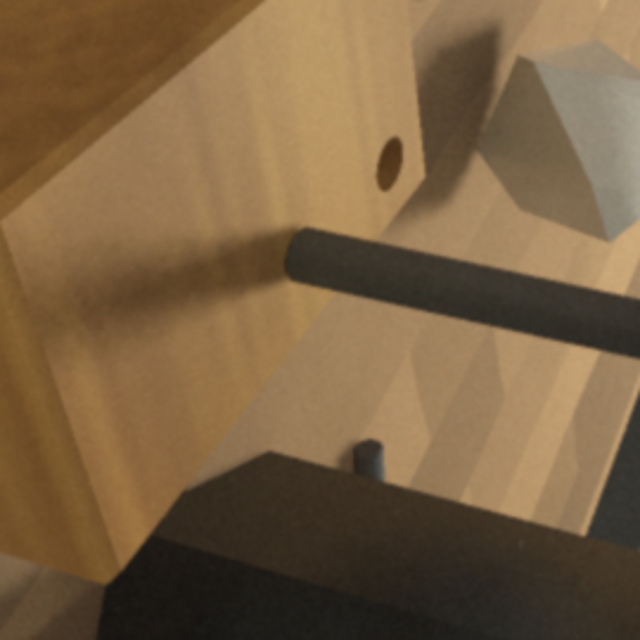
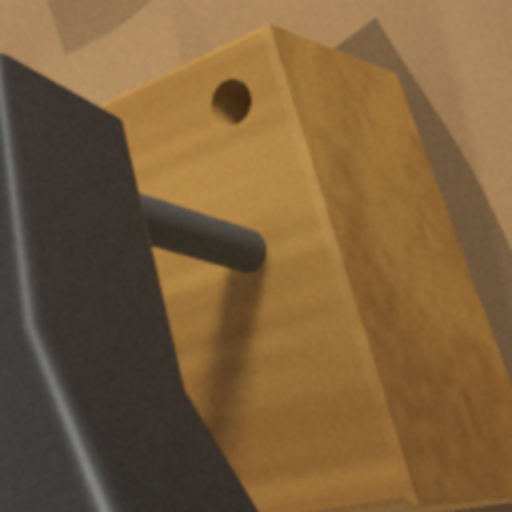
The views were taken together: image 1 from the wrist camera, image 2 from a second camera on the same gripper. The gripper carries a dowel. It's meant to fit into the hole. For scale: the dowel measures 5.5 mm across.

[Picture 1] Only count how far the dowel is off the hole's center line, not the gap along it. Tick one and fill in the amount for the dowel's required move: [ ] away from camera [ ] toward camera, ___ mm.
Away from camera, 16 mm
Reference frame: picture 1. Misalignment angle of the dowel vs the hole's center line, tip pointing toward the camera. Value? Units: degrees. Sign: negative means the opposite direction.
4
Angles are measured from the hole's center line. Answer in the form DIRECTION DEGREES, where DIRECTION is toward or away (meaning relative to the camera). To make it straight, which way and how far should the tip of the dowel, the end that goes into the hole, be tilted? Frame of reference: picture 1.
away 4
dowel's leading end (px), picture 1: [296, 253]
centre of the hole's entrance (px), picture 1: [390, 164]
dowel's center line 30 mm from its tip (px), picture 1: [592, 318]
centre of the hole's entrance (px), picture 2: [231, 102]
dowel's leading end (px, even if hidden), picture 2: [249, 251]
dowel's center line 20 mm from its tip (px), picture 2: [154, 222]
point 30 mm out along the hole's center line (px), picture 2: [82, 56]
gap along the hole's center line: 0 mm
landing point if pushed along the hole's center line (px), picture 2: [250, 251]
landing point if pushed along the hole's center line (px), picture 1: [293, 252]
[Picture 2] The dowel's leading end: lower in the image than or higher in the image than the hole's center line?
lower
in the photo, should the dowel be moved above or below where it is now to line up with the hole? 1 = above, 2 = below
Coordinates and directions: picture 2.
1
